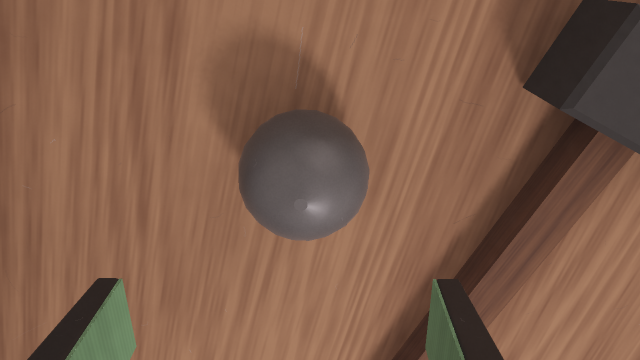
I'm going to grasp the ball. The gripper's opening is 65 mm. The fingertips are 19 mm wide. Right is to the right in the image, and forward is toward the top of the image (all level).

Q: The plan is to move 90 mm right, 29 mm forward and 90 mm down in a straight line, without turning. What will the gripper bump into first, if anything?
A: Nothing
